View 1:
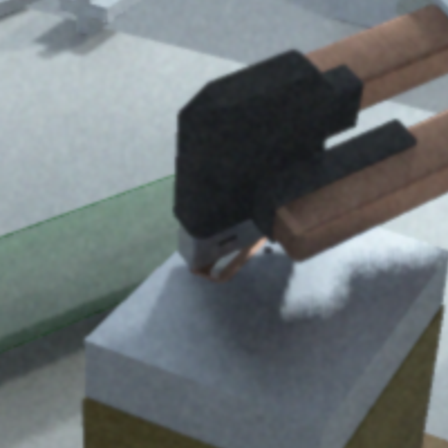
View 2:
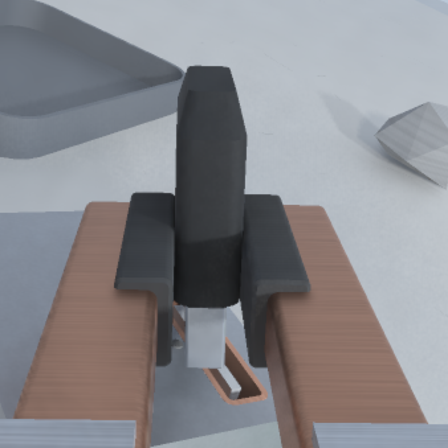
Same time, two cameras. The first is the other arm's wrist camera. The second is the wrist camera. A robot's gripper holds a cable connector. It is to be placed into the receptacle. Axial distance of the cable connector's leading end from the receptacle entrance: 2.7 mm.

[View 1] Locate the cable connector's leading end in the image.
[243, 234]

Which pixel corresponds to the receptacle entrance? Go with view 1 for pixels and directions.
[241, 241]

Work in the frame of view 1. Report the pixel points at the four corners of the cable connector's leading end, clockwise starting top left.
[176, 251], [291, 199], [308, 219], [192, 272]

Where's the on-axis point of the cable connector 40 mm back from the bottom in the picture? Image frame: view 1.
[258, 93]

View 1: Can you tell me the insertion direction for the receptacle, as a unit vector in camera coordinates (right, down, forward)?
[-0.10, 0.82, 0.56]

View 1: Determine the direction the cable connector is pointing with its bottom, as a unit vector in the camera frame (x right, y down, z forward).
[-0.13, 0.63, 0.76]

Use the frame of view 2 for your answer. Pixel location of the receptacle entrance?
[206, 340]

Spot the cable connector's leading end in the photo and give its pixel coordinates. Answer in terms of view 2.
[202, 325]

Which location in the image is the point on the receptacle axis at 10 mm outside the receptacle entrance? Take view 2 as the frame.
[222, 295]

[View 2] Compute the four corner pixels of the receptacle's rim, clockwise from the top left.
[156, 293], [187, 290], [263, 395], [229, 401]

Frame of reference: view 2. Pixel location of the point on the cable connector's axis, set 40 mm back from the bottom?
[209, 102]

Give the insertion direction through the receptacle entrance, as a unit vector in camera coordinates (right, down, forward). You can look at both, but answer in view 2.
[-0.26, 0.86, 0.43]

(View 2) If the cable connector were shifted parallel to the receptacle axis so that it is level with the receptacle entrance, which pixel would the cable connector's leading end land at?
[198, 337]

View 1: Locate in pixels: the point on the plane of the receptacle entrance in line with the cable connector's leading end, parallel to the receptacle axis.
[242, 245]

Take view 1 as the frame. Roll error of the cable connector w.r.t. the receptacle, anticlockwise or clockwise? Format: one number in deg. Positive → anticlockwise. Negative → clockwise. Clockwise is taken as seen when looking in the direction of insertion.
-28

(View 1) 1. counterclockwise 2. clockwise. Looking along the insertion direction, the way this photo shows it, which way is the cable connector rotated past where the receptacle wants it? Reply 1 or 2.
2

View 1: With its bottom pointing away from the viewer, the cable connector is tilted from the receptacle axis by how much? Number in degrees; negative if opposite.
16

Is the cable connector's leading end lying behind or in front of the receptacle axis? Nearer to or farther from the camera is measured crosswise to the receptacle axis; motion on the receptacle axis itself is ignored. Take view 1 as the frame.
In front

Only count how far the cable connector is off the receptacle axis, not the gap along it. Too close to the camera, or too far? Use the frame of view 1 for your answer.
Too close.

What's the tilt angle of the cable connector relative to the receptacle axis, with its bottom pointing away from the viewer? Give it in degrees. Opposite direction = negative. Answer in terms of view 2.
-5
